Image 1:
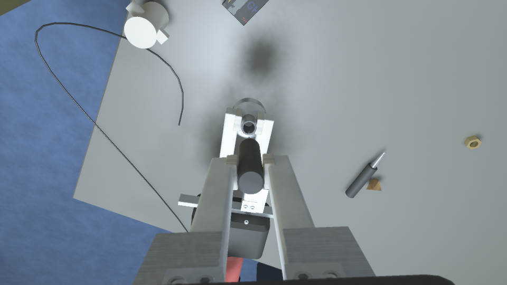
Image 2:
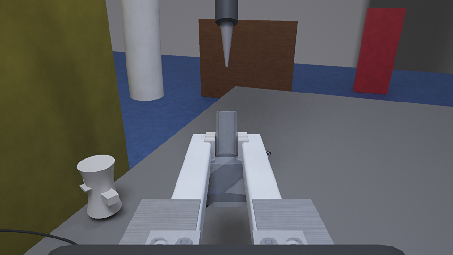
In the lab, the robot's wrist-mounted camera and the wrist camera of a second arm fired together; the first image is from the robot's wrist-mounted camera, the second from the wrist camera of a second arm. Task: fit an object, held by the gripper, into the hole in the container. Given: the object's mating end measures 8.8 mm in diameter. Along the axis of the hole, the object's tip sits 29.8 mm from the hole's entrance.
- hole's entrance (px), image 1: x=248, y=127
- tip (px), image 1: x=249, y=137
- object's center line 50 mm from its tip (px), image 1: x=249, y=157
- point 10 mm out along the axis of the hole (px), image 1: x=249, y=130
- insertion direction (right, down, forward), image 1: [-0.02, -0.28, 0.96]
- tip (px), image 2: x=226, y=66
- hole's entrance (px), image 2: x=226, y=111
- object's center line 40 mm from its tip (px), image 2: x=226, y=6
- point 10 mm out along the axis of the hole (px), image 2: x=226, y=96
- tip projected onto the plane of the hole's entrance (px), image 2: x=226, y=111
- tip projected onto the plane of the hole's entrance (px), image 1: x=248, y=128
